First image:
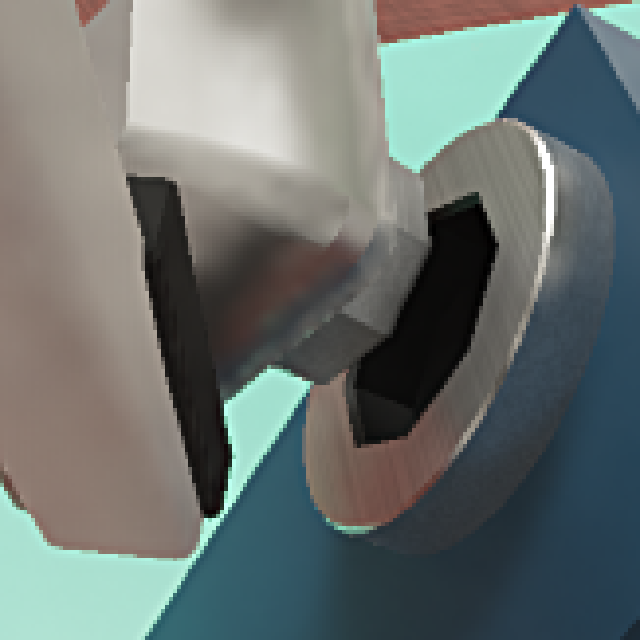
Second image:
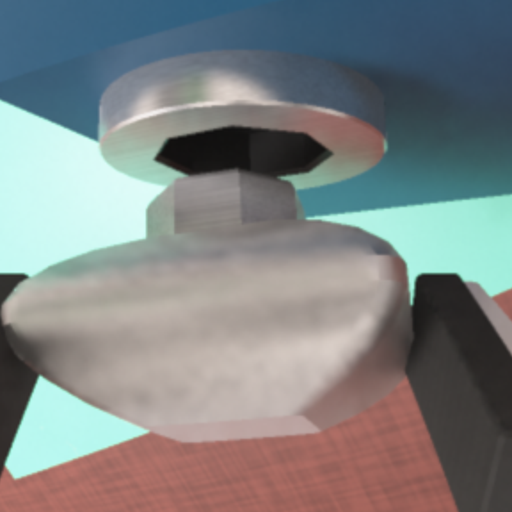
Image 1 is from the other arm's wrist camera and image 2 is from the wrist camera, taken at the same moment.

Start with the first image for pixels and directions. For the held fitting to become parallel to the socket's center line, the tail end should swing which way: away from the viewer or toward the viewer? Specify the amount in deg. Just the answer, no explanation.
10° away

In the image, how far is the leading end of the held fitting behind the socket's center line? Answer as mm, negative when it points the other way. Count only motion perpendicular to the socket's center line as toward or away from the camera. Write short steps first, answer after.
The first image: tip at (351, 276), socket at (416, 319)
The second image: tip at (226, 203), socket at (242, 156)
Let g be the gap along the axis, d the offset away from the first image's camera, and s the offset downward in the first image
s ≈ -1.3 mm
In the first image it looks 7.3 mm out along the axis: 0.92 g + 0.4 d = 7.3
In the second image it looks -2.5 mm across the axis (right is positive): -0.6 d + 0.8 s = -2.5
Solving: g = 6.9 mm, d = 2.4 mm
So: 2.4

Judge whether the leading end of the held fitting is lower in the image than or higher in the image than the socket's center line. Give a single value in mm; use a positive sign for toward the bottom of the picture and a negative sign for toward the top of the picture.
-1.3

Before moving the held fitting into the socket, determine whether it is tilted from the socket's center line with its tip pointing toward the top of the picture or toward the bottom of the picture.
Down
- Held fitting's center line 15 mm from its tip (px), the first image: (229, 209)
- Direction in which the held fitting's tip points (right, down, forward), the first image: [0.69, 0.30, 0.66]
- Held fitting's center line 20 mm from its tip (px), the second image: (232, 334)
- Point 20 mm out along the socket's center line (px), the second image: (243, 289)
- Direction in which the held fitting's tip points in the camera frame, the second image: [-0.04, -0.94, 0.34]
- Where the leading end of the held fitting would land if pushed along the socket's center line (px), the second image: (226, 159)
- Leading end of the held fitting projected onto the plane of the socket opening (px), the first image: (412, 303)
